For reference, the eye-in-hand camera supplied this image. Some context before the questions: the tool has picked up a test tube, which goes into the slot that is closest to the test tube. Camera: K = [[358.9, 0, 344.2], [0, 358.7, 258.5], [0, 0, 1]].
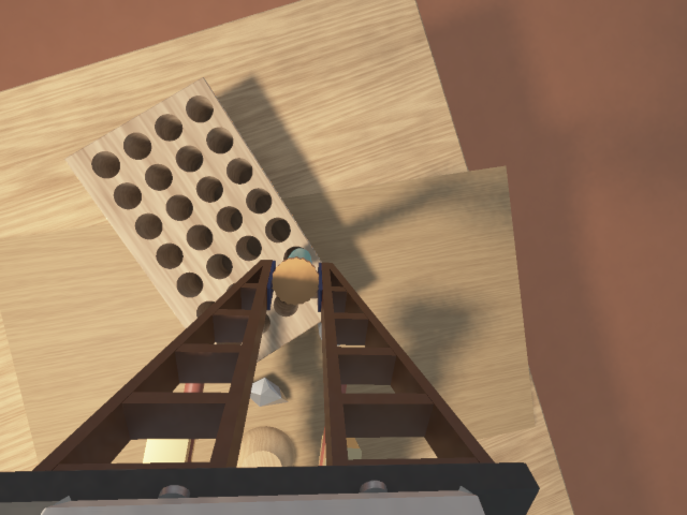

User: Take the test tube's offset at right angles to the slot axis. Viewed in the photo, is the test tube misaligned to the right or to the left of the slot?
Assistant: Right
